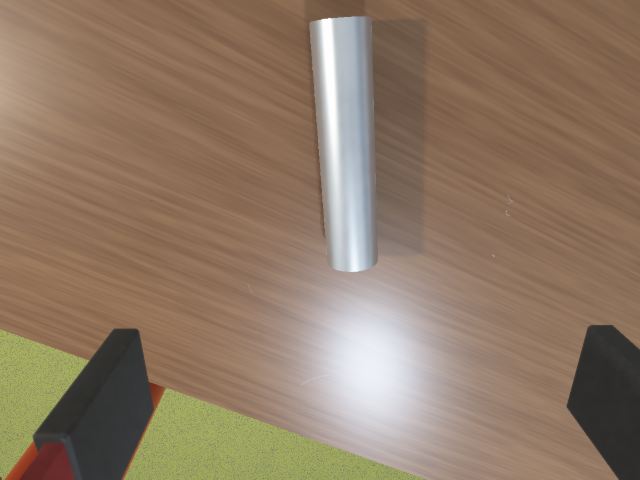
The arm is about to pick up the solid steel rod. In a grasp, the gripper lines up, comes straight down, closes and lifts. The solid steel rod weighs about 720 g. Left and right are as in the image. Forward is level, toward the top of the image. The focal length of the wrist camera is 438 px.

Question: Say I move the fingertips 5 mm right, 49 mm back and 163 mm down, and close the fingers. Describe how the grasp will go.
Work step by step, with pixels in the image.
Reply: Open fingertips: [261, 262] and [422, 260]
Their height above the table: 7 mm
Way in: clear.
The fingers overlap it by 24 mm from their tips.
Width at the pads: 30 mm
Once gripped, the pads press on it head-on.
Weight: about 720 g
Center of mass: [347, 152], 63 mm horizontally from the middle of where it's gripped
That's more twist than the pads can resist.
Answer: It swings in the fingers, since they grip too far from its center of mass.
